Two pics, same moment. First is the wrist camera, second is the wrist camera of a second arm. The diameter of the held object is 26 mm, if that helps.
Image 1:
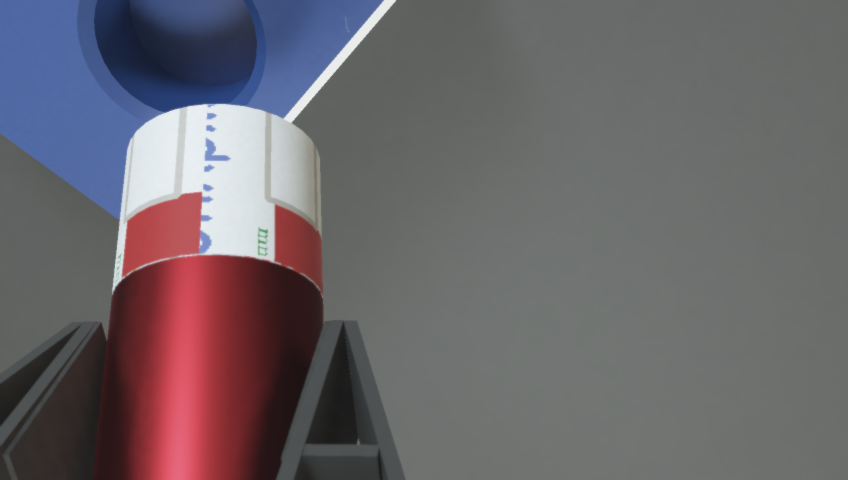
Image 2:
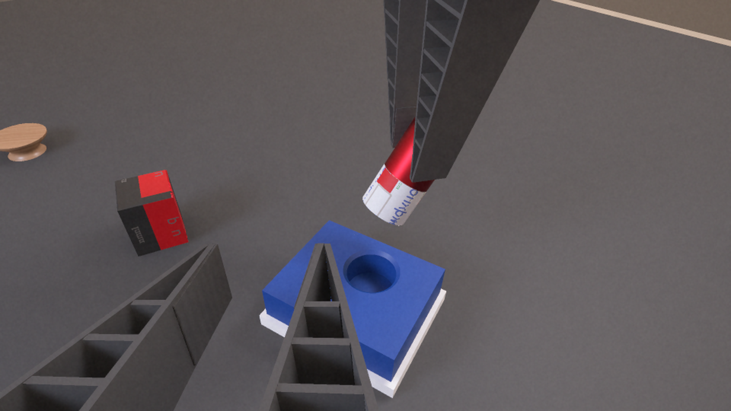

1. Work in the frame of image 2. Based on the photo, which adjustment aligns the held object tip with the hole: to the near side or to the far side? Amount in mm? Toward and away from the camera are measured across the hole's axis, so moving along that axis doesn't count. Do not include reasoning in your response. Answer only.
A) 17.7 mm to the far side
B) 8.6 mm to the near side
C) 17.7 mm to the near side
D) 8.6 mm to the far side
C
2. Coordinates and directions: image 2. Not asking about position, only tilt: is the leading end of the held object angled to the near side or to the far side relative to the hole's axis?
near side
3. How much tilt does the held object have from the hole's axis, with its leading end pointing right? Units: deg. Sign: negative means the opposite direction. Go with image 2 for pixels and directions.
-28
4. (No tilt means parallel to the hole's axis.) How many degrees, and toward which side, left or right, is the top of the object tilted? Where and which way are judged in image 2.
28 degrees, right
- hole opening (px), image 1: [171, 41]
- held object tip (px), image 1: [225, 161]
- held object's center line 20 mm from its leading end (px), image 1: [220, 290]
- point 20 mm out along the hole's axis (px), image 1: [125, 79]
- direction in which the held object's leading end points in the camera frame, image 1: [-0.08, -0.86, 0.50]
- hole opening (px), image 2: [371, 270]
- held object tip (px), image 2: [383, 210]
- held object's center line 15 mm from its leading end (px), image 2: [398, 187]
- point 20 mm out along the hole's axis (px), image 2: [373, 244]
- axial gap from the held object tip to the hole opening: 28.3 mm
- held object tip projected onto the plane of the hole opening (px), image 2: [380, 247]
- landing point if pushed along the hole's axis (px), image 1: [272, 93]
